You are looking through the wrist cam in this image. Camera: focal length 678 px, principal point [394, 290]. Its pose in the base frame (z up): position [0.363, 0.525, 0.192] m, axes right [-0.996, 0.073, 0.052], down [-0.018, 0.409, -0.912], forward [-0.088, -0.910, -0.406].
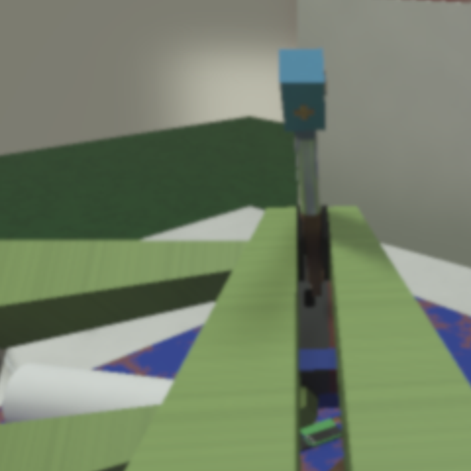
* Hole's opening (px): [309, 298]

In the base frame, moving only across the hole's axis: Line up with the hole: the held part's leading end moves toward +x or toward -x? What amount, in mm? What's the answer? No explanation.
+x, 2.0 mm

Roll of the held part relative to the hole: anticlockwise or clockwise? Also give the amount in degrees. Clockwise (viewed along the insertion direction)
Can't tell exactly from this view: probably between 7° clockwise and 22° anticlockwise. I'd look again from closer, or from another side.

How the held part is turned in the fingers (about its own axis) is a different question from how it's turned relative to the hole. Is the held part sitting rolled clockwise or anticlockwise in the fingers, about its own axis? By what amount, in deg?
Hard to tell from this view: somewhere between 19° clockwise and 10° anticlockwise. I'd look again from closer, or from another side.

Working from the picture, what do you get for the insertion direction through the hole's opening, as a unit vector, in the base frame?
[0.00, -0.58, -0.82]
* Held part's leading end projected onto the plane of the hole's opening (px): [317, 300]
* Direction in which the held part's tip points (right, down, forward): [-0.07, 0.46, 0.88]

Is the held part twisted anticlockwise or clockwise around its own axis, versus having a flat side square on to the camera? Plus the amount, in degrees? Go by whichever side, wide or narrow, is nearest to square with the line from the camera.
Can't tell exactly from this view: probably between 27° clockwise and 2° anticlockwise. I'd look again from closer, or from another side.
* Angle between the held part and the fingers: 62°
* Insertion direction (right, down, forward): [-0.09, 0.51, 0.86]

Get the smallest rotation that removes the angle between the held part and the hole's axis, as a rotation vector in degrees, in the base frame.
[3, -1, 1]

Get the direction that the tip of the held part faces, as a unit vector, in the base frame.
[-0.02, -0.62, -0.78]

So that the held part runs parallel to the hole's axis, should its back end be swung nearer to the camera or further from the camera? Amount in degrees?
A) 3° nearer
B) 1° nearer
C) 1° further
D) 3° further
D
